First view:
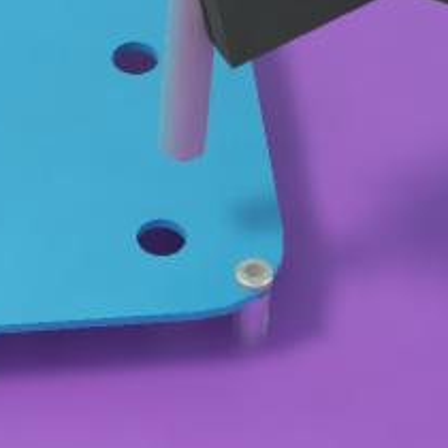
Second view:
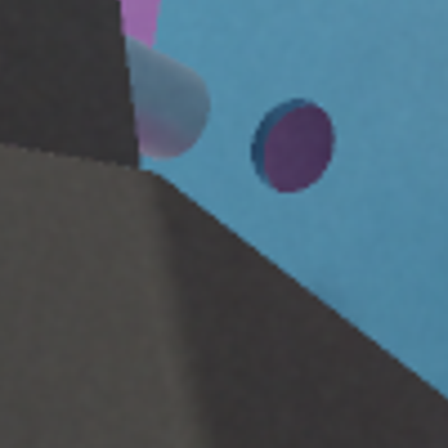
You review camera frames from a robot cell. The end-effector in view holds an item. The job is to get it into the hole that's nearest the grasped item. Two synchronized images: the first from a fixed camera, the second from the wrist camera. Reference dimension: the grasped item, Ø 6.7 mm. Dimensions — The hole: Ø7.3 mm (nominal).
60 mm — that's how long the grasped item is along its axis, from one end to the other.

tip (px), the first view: (182, 145)
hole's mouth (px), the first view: (161, 237)
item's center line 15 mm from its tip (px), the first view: (188, 65)
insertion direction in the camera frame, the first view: [-0.09, 0.67, 0.74]
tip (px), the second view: (167, 111)
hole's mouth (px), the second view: (292, 145)
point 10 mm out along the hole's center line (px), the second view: (219, 107)
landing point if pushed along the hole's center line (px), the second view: (303, 179)
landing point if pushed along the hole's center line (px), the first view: (177, 229)
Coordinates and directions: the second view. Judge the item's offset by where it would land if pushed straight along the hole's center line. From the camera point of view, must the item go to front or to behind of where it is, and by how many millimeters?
To behind, 2.2 mm
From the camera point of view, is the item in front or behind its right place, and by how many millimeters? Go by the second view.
In front, 2.2 mm
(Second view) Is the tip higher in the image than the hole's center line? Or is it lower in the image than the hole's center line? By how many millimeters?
lower, 1.9 mm
